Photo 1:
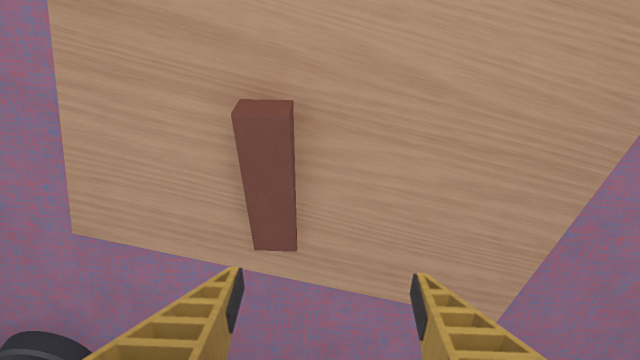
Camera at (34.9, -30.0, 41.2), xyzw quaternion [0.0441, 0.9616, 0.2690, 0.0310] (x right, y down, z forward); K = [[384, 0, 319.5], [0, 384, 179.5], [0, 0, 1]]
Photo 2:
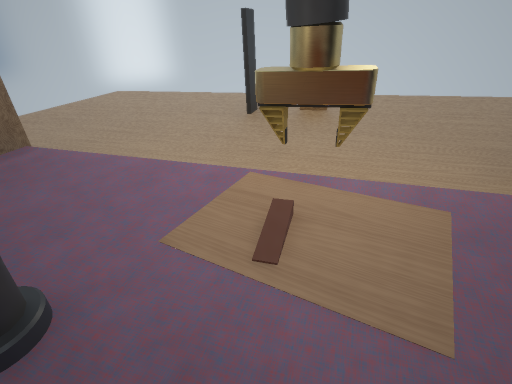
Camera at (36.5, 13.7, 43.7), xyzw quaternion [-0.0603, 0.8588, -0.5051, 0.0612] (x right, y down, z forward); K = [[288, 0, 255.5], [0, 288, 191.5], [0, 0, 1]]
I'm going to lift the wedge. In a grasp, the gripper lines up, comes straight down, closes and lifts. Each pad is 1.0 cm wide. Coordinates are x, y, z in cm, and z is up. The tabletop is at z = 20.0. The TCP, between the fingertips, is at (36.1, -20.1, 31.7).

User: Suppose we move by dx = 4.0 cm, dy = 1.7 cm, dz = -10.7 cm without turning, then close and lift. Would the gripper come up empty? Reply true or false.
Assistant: false
